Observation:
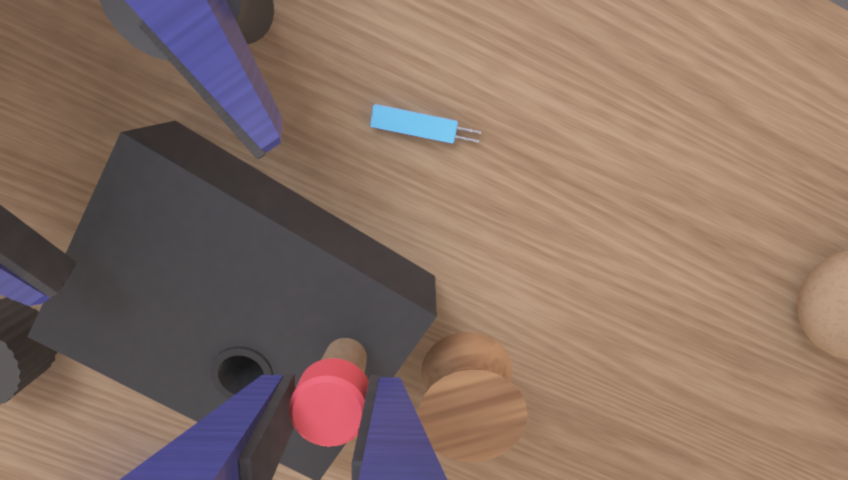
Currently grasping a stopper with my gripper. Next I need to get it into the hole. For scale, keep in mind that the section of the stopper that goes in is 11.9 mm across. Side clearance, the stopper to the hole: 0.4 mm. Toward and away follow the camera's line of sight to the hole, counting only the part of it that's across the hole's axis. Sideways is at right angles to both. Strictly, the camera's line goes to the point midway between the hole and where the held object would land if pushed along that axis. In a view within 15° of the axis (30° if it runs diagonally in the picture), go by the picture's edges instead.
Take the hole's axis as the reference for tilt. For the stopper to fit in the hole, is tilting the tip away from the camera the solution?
No
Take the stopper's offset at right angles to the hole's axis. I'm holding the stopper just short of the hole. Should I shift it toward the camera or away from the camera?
I should shift it away from the camera.
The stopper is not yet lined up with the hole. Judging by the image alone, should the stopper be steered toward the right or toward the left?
Toward the left
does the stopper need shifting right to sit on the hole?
no
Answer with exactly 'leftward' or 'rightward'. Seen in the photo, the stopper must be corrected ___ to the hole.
leftward
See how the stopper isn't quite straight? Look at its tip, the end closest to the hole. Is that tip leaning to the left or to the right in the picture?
Right
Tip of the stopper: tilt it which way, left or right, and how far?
2° to the left
